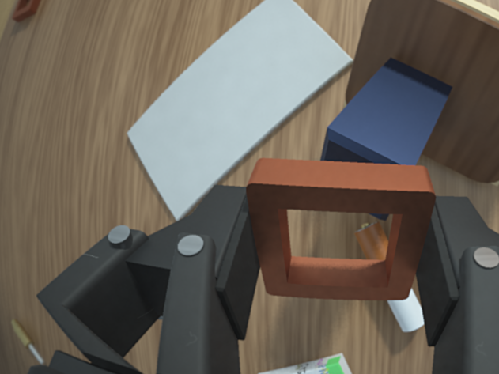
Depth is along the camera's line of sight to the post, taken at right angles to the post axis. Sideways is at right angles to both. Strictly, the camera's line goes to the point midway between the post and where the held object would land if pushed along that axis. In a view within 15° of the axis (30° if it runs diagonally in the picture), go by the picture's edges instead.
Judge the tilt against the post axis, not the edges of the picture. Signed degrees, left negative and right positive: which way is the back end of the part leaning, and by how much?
+20°
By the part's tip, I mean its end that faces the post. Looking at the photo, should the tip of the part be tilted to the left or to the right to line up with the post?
To the right.
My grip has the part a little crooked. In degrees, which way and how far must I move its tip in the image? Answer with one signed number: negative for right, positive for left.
-20°
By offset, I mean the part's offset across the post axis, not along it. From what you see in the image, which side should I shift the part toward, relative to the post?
The left
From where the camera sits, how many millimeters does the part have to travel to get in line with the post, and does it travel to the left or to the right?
2.2 mm, to the left
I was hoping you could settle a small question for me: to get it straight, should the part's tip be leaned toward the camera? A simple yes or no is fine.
Yes
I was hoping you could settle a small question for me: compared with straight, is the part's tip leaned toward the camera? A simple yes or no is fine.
No
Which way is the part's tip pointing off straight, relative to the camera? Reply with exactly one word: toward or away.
away
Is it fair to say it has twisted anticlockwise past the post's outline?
Yes
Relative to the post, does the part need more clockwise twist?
Yes.
